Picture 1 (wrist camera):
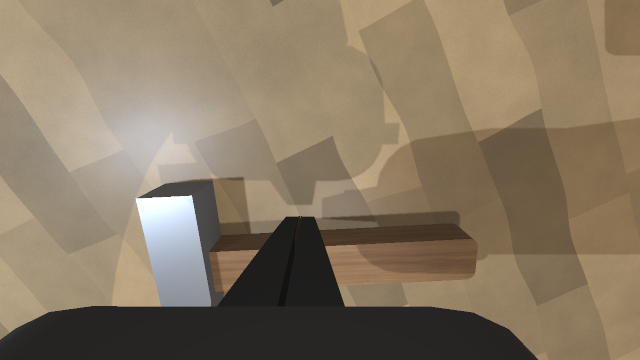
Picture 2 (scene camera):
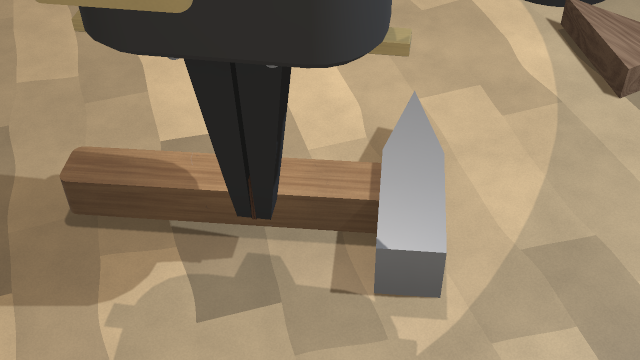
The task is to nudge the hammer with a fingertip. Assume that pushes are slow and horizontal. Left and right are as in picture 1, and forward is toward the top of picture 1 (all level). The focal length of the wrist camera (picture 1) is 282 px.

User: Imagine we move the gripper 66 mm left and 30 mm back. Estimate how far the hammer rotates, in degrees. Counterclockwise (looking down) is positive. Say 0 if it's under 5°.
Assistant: 0
